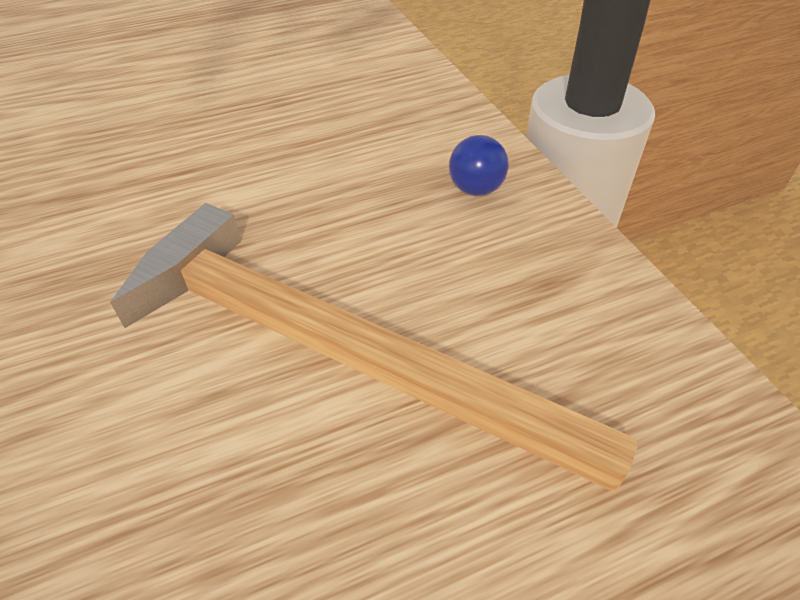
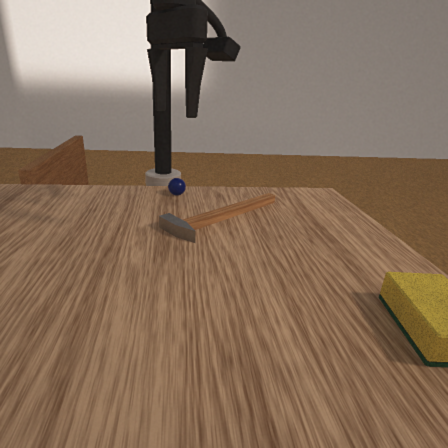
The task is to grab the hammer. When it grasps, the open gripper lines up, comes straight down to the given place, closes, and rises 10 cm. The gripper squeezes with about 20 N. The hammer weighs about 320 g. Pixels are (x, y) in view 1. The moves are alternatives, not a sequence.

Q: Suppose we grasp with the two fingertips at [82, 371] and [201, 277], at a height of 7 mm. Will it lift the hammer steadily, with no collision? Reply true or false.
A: false

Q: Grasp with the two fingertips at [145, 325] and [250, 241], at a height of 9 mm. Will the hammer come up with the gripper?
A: Yes.
